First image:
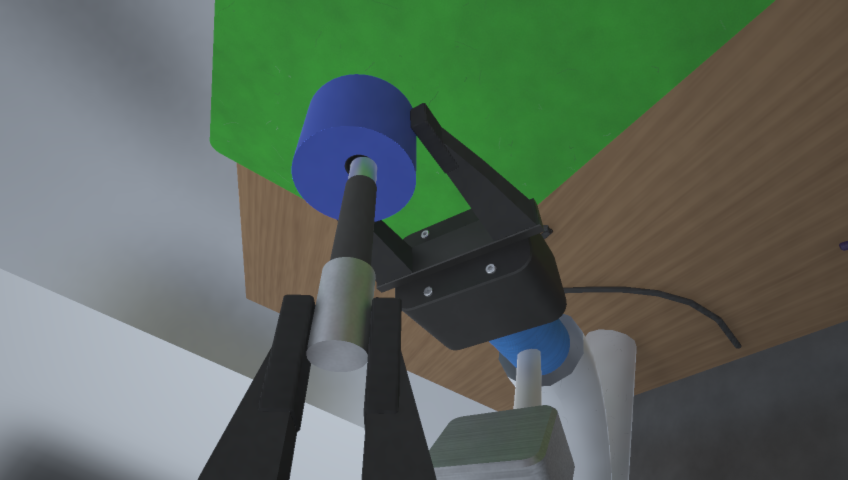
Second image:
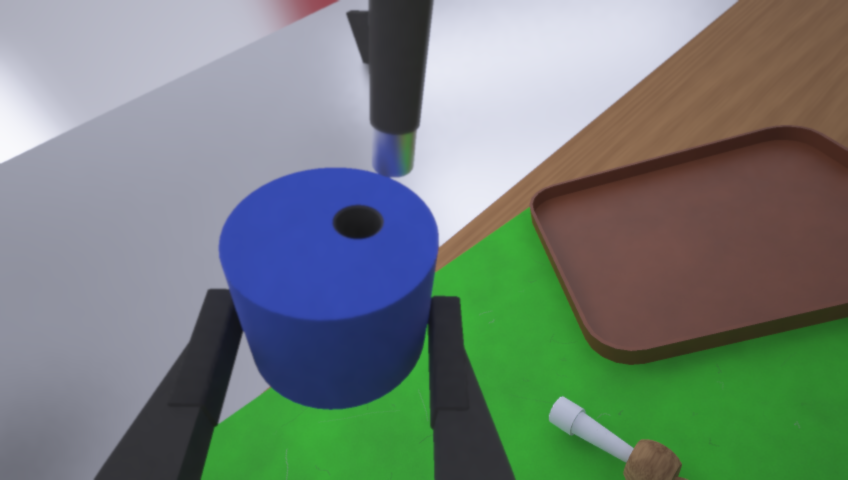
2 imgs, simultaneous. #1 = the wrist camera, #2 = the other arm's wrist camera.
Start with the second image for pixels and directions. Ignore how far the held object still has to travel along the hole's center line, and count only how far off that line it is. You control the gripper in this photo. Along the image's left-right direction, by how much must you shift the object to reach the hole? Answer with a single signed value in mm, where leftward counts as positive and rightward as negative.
+7.1 mm
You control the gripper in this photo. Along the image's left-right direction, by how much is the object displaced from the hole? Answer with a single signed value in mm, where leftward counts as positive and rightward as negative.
-7.1 mm
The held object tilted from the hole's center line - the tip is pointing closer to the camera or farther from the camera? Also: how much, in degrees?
1.0° closer
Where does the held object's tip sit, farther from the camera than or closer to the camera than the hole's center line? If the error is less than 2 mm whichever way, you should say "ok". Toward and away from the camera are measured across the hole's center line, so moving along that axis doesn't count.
farther
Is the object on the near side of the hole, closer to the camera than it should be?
No
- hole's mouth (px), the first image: (360, 167)
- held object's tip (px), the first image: (364, 167)
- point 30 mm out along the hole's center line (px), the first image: (351, 228)
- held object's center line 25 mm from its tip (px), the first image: (356, 220)
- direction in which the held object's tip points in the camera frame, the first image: [-0.01, -0.71, 0.70]
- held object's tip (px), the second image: (392, 165)
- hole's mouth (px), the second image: (358, 221)
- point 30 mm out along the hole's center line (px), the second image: (354, 89)
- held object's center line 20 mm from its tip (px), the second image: (397, 71)
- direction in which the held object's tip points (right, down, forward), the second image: [-0.09, 0.72, 0.69]
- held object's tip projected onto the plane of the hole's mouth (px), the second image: (391, 205)
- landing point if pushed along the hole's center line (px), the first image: (366, 147)
